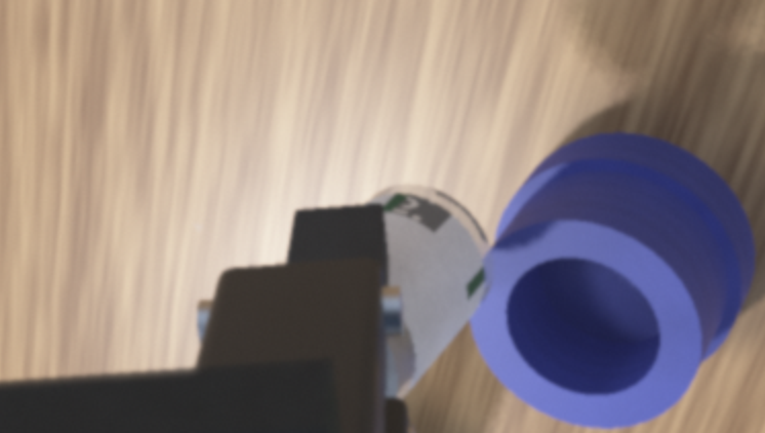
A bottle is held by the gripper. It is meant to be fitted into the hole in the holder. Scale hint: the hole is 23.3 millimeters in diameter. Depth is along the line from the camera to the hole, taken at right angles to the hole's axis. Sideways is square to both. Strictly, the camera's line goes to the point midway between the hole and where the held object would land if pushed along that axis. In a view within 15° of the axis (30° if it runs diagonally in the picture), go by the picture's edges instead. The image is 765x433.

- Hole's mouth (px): [581, 328]
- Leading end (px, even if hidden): [427, 249]
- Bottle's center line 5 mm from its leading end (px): [413, 264]
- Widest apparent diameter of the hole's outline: 161 px
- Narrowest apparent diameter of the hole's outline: 129 px
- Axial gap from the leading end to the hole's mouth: 8.4 mm
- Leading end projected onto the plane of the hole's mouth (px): [449, 222]
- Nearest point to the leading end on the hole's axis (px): [563, 357]
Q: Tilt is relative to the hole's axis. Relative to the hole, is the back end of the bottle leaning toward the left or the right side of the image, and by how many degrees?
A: Toward the left side, 3 degrees
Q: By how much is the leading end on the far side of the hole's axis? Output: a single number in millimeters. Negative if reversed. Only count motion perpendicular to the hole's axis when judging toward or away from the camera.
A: -2.1
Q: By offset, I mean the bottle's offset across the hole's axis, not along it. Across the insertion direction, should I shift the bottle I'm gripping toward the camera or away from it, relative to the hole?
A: I should shift it away from the camera.
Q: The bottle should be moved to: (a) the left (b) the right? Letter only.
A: b
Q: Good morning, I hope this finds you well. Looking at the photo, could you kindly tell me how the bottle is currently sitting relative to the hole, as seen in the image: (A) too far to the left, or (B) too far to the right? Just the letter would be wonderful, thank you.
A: A
